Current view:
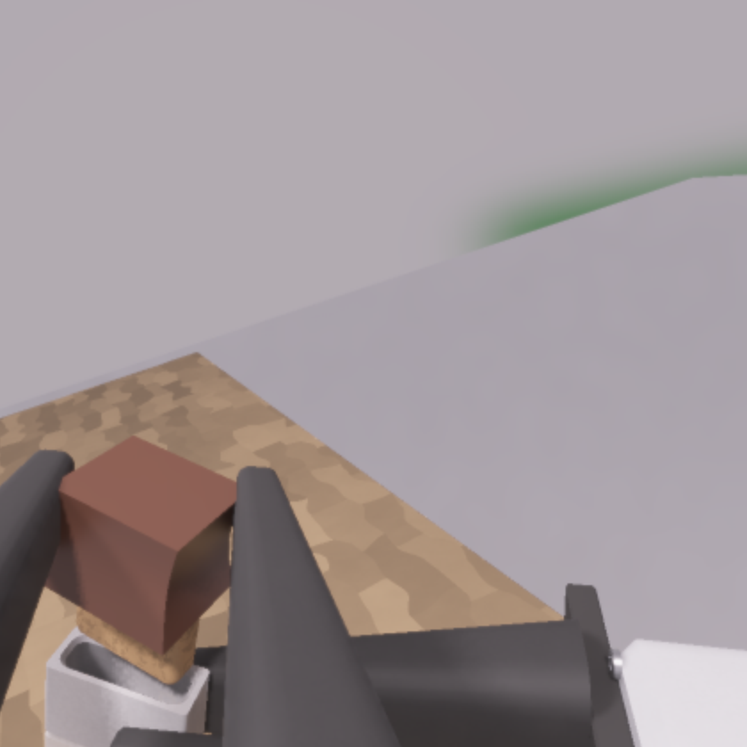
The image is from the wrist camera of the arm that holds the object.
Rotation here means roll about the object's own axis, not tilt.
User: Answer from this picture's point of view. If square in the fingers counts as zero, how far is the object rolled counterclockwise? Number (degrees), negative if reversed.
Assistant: -29
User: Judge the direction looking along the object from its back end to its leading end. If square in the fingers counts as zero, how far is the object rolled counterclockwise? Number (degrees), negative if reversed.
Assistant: -29
